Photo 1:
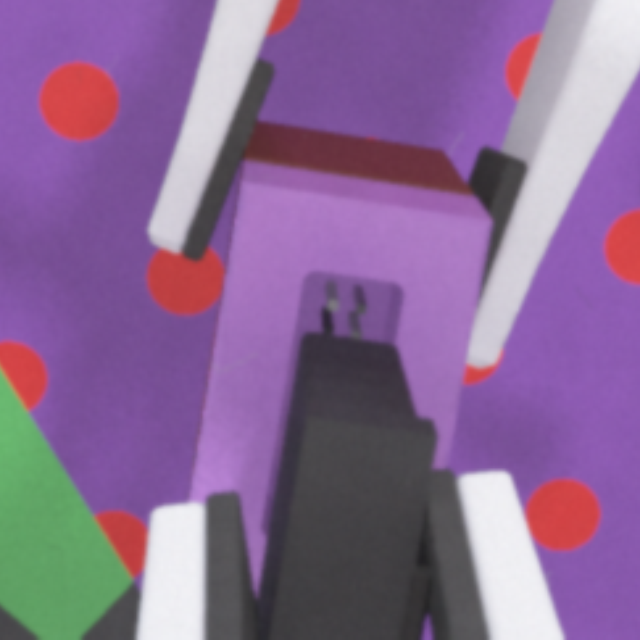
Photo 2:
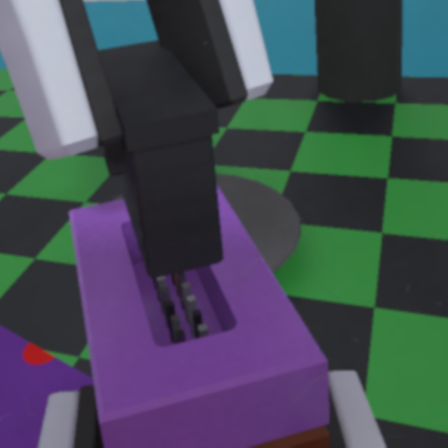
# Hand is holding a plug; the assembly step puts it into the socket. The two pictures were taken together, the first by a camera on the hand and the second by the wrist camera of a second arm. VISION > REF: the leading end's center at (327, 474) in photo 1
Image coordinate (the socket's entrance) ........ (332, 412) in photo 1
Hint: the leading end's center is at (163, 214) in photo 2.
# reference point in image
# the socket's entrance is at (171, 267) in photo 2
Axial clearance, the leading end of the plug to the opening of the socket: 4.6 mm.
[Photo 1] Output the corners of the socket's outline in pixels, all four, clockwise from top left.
(304, 268), (406, 284), (358, 552), (259, 537)
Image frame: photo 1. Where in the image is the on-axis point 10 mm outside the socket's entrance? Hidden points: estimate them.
(340, 486)
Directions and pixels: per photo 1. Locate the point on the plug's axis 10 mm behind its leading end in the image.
(335, 564)
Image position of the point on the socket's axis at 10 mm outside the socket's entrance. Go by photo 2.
(159, 174)
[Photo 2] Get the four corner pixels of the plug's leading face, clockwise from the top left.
(116, 176), (174, 164), (226, 263), (149, 282)
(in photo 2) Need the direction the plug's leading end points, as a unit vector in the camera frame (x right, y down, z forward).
[0.11, 0.93, 0.35]
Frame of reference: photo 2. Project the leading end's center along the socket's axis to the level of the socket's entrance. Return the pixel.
(168, 254)
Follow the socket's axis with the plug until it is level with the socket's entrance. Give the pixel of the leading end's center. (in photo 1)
(323, 440)
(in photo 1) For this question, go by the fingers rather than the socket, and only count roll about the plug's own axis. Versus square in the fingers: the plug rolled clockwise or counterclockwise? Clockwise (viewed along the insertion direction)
clockwise
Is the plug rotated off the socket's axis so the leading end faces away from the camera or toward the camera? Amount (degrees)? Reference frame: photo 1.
0.0°
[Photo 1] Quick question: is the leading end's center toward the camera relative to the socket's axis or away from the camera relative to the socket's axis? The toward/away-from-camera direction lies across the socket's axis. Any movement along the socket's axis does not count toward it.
away
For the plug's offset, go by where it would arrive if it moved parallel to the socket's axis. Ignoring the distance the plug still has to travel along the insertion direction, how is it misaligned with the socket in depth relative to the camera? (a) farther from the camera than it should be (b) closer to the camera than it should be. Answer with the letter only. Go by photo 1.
a
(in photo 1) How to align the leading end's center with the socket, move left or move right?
right
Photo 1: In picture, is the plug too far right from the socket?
No
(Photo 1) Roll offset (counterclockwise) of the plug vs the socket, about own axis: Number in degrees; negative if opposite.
0.0
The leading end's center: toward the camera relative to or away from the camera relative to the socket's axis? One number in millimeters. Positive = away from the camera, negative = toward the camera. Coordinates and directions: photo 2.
2.1
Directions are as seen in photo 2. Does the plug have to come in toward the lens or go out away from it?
in
